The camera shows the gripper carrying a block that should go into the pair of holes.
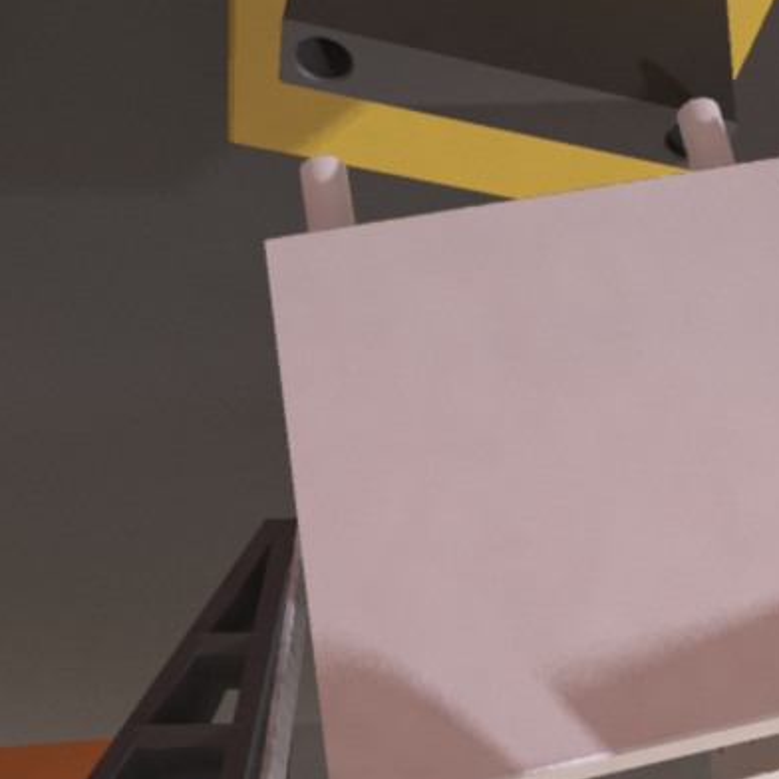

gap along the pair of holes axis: 5.0 mm
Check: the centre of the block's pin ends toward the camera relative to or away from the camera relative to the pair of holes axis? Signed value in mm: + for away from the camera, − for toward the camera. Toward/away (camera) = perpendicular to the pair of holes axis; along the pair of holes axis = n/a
0.3
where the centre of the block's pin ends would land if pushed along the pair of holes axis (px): (515, 105)
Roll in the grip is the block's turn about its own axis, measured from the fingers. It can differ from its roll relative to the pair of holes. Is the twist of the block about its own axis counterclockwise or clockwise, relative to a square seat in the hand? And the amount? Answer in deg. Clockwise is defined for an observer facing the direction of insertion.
clockwise, 0.7 degrees
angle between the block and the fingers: 13.7 degrees
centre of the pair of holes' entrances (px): (515, 103)
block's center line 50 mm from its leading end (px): (605, 544)
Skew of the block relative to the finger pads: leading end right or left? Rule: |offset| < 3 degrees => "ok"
left
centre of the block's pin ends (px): (514, 136)
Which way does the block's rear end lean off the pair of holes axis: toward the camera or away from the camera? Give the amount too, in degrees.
away, 5.6 degrees
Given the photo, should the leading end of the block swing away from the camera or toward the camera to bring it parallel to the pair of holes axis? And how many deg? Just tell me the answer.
away, 5.6 degrees
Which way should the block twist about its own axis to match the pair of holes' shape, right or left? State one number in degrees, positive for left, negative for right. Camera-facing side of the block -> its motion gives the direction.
-16.1
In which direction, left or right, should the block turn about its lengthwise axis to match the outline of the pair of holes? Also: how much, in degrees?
right, 16.1 degrees
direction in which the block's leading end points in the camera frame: [-0.23, -0.90, 0.38]
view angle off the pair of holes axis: 43.4 degrees
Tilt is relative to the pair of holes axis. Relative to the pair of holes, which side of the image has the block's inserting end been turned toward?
Left
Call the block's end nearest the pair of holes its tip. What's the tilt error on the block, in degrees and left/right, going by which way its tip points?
12.6° left
